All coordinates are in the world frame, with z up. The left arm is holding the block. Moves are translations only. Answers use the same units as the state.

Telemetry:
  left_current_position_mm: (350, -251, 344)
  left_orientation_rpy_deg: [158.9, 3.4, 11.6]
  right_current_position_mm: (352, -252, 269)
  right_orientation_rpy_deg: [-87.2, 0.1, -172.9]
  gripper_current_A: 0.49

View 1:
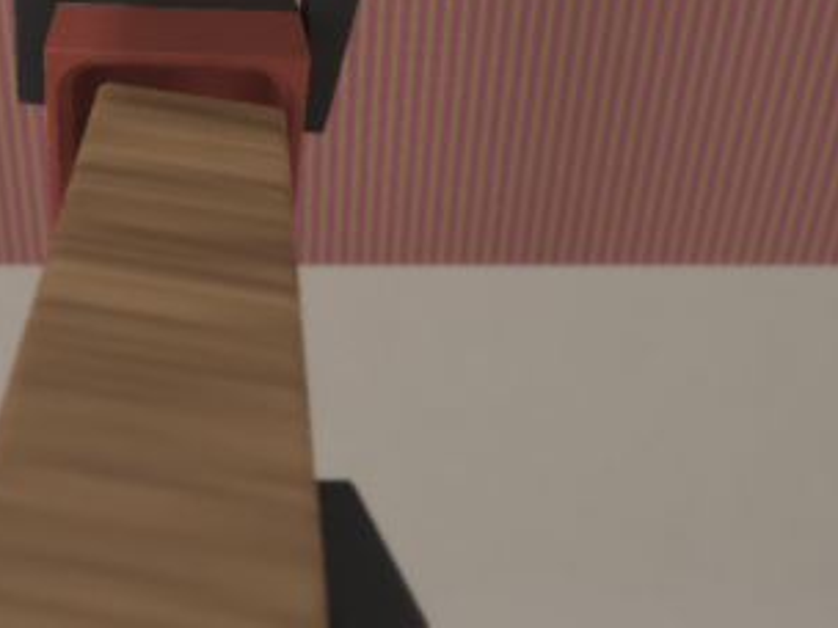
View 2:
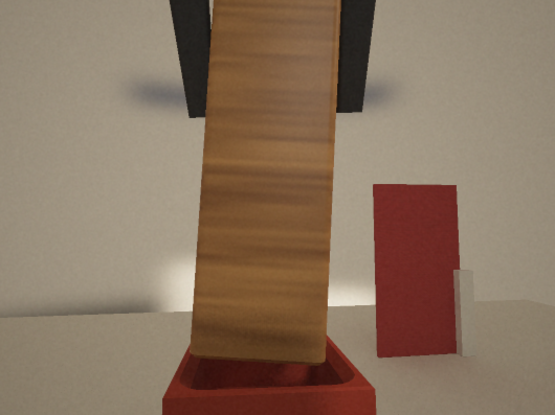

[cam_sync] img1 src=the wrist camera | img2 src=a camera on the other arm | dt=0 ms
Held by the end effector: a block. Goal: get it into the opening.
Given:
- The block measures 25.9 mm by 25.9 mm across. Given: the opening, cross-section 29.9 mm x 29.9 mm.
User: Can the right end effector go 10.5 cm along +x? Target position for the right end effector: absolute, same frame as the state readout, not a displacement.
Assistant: (457, -252, 269)
